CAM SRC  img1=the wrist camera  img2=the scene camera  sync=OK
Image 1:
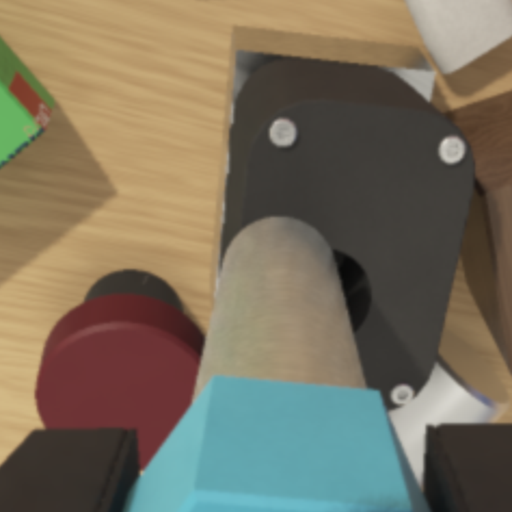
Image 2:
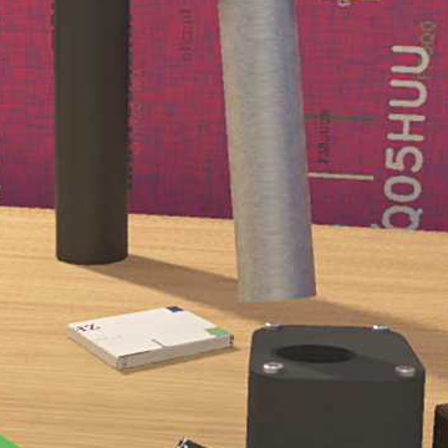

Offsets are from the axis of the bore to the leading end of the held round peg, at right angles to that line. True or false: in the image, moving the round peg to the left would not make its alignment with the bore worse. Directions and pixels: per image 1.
False
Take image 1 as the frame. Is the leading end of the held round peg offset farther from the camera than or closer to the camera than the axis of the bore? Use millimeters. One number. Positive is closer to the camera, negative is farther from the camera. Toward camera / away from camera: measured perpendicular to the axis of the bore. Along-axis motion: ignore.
11
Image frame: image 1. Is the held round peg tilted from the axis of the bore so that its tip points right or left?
Right
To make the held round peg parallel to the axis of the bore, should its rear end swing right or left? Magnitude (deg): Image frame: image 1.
Right, 3°
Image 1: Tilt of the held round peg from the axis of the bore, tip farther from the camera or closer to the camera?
Farther
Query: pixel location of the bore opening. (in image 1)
x=319, y=299
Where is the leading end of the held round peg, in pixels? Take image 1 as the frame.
x=279, y=275
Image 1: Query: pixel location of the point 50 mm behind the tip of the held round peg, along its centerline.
x=280, y=380
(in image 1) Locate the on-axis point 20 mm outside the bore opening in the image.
x=335, y=346
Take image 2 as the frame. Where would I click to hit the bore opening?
x=316, y=353
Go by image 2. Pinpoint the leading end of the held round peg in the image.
x=277, y=298
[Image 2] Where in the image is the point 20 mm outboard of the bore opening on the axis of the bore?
x=319, y=267
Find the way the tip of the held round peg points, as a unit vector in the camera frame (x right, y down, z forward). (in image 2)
[0.07, 1.00, -0.03]
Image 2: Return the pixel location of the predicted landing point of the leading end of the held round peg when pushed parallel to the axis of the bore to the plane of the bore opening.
x=276, y=345
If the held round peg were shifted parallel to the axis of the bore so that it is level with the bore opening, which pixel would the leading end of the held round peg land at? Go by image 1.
x=273, y=251
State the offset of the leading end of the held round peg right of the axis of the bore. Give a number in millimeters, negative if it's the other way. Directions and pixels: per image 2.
-9
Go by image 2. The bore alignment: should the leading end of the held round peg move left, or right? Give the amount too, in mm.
Right, 9 mm
